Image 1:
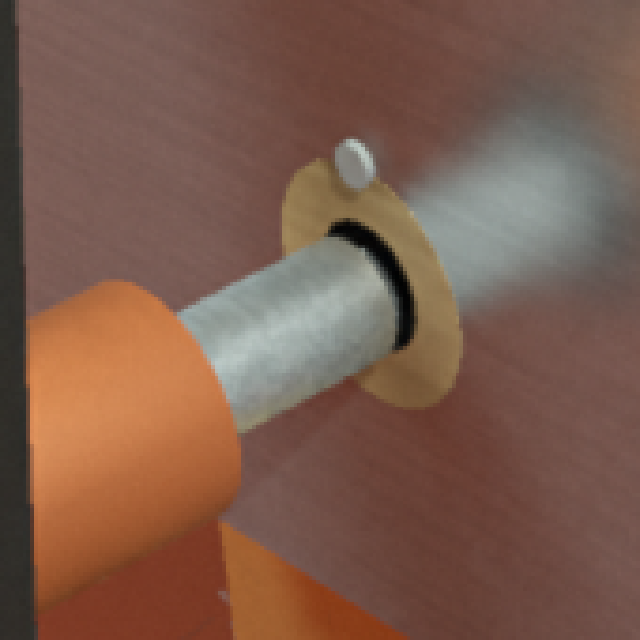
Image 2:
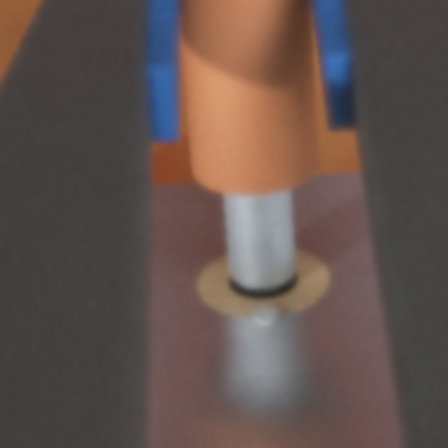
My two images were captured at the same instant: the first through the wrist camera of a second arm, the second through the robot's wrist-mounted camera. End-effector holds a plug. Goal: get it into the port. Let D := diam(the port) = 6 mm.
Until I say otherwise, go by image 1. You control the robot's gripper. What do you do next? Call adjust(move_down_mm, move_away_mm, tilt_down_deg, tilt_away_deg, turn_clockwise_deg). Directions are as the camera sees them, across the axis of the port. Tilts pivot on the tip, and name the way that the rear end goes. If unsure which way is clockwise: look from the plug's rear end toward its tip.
adjust(-0.1, -0.1, 0, 0, 0)
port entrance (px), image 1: (369, 285)
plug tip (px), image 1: (367, 290)
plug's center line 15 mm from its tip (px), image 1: (78, 442)
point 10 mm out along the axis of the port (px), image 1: (181, 384)
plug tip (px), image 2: (263, 278)
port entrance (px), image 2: (263, 281)
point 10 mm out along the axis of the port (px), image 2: (256, 178)
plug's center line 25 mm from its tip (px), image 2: (245, 10)
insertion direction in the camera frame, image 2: [0.07, 0.90, 0.44]
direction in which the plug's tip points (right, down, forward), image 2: [0.07, 0.90, 0.44]
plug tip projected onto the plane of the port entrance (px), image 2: (263, 280)
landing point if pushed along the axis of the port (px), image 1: (370, 289)
